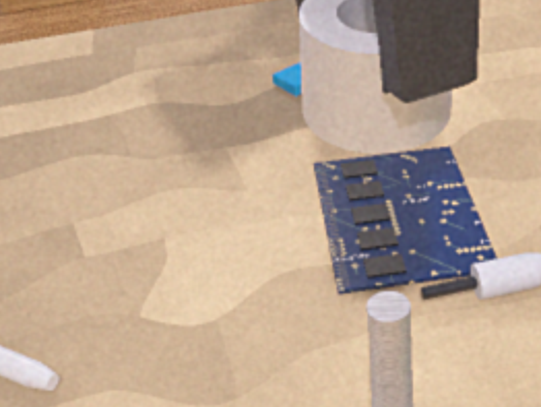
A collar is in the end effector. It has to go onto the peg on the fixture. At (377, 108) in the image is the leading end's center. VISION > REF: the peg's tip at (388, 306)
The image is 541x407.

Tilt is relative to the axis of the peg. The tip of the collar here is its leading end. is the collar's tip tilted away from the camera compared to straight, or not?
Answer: yes
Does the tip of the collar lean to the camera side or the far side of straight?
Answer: It leans to the far side, by 4°.
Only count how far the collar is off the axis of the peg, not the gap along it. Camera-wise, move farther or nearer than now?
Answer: Farther
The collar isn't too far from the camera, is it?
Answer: No, it isn't.
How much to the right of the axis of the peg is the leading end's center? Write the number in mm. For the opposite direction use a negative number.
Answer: -0.6
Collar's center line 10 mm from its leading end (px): (377, 63)
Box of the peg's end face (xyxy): [366, 291, 410, 321]
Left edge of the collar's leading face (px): (302, 109)
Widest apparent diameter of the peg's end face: 44 px
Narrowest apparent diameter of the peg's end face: 30 px
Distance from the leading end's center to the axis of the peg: 2.7 mm
